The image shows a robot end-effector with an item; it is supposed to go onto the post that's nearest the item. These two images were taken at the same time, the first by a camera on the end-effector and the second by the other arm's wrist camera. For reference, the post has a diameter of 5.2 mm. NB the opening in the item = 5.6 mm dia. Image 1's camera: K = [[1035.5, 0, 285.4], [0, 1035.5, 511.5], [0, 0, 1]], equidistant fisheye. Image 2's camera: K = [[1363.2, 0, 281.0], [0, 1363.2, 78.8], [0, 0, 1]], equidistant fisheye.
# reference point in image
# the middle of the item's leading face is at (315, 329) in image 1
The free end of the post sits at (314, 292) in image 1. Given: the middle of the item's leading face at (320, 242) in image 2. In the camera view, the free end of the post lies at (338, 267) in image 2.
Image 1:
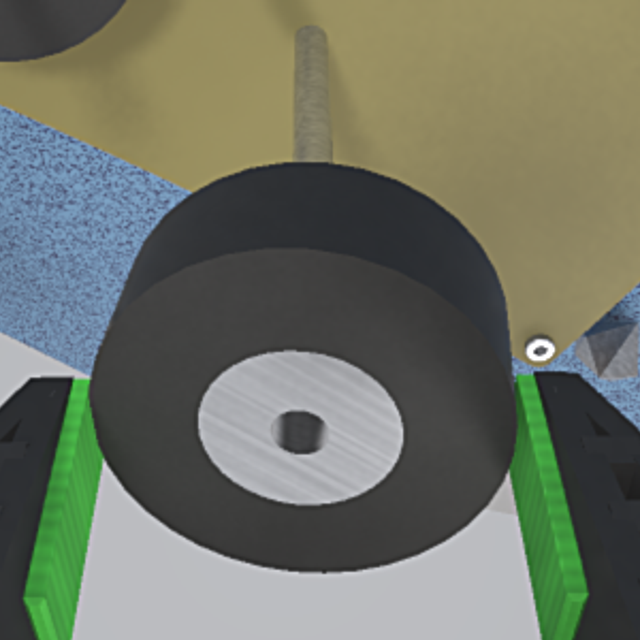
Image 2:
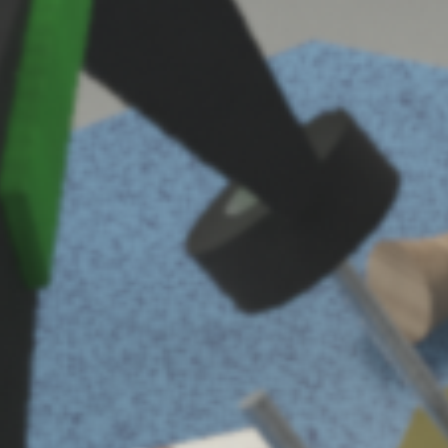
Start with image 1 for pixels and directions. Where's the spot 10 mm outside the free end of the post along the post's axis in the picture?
(315, 355)
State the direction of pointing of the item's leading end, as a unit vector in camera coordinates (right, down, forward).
[0.11, -0.72, 0.68]
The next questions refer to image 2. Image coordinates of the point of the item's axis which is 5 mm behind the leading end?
(303, 223)
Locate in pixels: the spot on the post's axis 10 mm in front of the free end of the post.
(308, 225)
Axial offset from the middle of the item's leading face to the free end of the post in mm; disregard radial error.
6 mm
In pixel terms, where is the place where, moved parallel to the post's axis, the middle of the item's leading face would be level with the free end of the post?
(338, 267)
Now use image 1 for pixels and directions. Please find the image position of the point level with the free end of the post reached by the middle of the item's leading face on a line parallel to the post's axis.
(314, 292)
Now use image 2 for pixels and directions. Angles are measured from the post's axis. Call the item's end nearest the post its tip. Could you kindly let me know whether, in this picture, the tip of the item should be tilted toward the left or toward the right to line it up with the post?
The tip should be tilted toward the left.
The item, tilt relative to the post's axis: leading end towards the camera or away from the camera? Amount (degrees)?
Away, 6 deg
